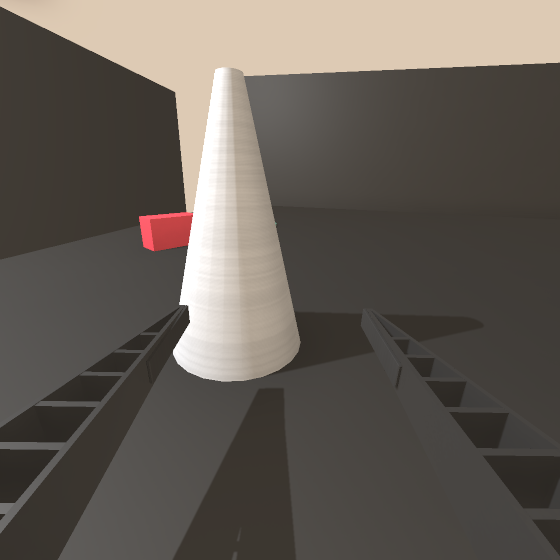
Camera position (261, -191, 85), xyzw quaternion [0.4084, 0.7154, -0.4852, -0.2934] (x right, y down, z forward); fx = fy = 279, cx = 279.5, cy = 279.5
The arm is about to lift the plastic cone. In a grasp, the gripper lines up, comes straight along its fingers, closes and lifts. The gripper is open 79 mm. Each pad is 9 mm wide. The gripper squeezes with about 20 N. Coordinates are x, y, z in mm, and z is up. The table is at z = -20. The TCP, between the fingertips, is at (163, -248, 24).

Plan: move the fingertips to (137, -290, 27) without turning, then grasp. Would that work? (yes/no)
yes

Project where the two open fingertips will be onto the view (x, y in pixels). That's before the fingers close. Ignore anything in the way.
(171, 275) and (303, 277)

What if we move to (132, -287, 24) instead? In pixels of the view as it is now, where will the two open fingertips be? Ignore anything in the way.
(180, 277) and (310, 280)

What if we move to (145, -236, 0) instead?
(235, 346) and (387, 349)
